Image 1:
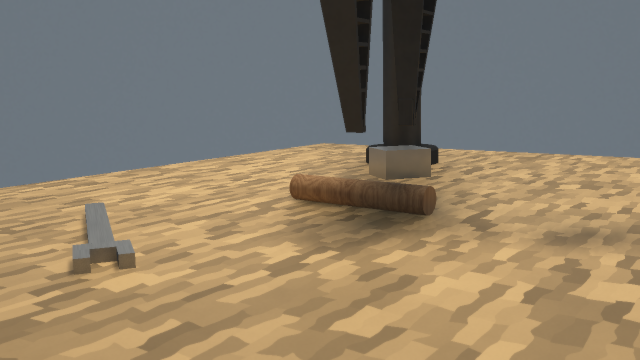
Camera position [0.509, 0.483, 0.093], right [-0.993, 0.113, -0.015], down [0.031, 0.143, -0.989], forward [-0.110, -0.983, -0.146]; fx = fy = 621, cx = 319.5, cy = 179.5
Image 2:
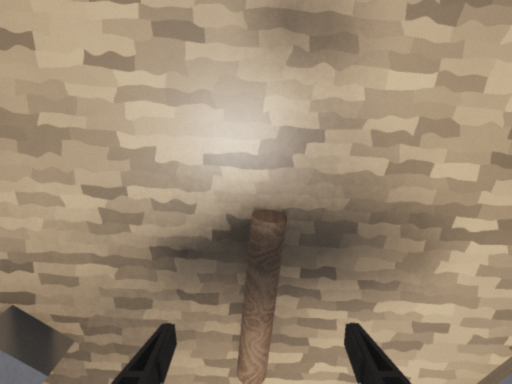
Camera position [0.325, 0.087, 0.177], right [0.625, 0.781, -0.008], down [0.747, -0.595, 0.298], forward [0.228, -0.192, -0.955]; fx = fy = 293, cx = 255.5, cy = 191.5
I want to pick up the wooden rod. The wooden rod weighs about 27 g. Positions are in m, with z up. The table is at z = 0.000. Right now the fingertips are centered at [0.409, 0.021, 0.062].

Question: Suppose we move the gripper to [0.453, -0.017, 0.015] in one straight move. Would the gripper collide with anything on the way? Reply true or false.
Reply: false

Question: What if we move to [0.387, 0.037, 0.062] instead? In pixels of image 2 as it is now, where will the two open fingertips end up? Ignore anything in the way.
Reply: [169, 284] and [348, 283]

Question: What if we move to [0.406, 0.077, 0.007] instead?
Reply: [262, 218] and [392, 217]

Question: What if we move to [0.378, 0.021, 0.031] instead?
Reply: [153, 257] and [298, 256]
